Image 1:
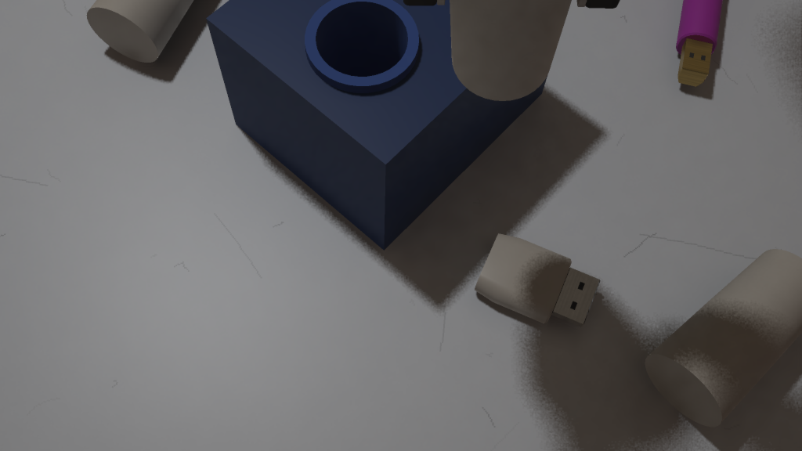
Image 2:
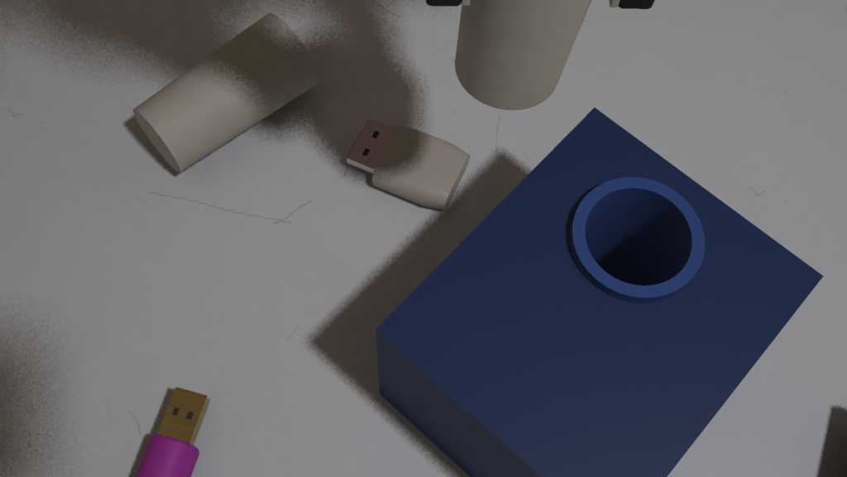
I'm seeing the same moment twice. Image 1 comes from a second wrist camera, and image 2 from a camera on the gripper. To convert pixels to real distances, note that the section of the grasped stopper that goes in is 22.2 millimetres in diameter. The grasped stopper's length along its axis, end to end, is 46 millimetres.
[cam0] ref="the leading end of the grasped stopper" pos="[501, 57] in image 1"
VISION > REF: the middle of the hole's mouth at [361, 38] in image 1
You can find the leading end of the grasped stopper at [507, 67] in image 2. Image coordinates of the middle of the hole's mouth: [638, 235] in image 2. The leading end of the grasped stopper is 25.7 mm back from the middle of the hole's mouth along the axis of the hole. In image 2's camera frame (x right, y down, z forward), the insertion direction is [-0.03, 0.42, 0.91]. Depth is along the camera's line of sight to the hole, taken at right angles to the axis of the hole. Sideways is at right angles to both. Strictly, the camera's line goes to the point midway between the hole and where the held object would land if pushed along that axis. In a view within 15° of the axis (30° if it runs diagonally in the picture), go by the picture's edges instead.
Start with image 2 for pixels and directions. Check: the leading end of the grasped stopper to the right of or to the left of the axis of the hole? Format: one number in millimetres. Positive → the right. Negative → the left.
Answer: -35.9

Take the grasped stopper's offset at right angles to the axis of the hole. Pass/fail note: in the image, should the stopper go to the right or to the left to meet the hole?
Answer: To the right

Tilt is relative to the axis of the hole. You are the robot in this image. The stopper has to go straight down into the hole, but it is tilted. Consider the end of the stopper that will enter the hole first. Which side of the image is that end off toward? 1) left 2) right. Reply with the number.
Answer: 1

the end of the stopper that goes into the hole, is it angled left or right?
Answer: left

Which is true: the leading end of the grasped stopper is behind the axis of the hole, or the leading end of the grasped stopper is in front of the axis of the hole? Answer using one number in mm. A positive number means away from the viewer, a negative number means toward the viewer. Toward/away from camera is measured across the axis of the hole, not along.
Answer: +11.7

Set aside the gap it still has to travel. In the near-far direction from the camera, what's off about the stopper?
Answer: It's too far from the camera.

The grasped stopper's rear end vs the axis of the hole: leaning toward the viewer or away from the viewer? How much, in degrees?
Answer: Away, 5 degrees
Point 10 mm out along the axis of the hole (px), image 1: [361, 11]
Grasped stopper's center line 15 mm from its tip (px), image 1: [507, 14]
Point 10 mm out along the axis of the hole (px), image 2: [650, 214]
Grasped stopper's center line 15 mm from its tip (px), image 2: [521, 13]
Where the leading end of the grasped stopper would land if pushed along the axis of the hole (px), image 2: [494, 136]
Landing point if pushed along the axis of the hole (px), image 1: [486, 123]

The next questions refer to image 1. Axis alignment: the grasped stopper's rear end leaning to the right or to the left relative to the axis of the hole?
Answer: Left

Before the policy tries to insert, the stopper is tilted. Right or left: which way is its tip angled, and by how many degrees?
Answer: Right, 3 degrees

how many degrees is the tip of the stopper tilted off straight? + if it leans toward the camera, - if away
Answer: -4°

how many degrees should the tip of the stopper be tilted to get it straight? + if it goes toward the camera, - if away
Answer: +4°

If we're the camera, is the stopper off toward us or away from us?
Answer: toward us

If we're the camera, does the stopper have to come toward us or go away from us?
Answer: away from us
